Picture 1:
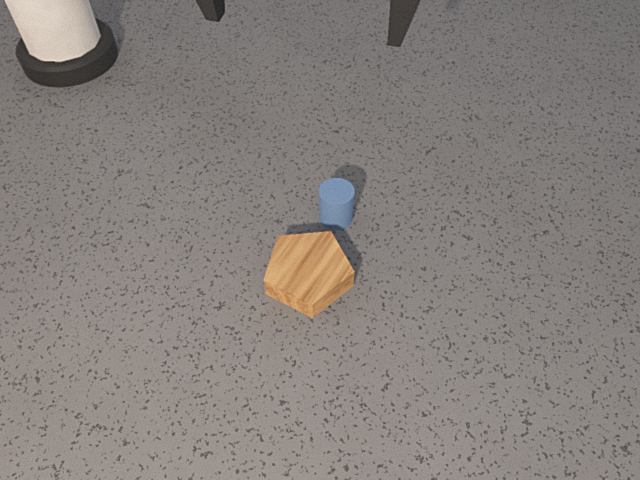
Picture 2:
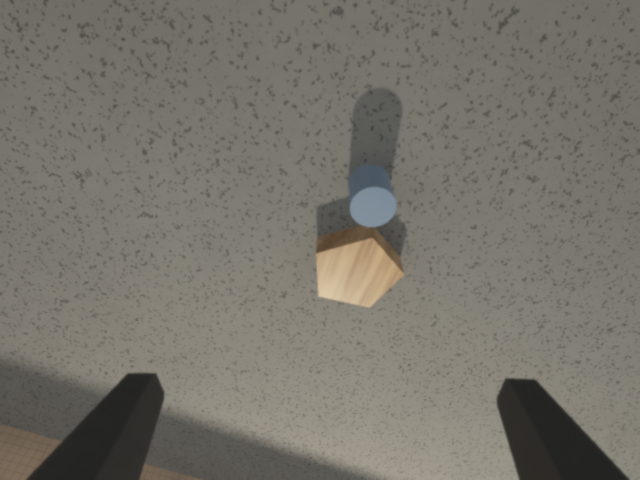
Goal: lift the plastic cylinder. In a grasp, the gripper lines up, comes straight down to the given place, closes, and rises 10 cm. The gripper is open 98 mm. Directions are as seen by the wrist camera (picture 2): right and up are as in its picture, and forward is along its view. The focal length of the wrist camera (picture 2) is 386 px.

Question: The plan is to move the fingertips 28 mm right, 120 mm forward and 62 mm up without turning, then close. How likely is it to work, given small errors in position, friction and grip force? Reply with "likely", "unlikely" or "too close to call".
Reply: likely

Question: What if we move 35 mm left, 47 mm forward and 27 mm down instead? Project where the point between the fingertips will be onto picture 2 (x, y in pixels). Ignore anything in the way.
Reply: (240, 409)

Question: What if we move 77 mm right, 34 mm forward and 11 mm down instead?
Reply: (531, 380)

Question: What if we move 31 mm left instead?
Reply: (220, 385)

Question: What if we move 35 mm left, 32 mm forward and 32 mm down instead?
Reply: (231, 439)

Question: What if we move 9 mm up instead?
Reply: (328, 354)

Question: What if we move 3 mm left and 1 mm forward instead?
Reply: (317, 383)

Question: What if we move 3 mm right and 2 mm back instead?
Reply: (340, 388)
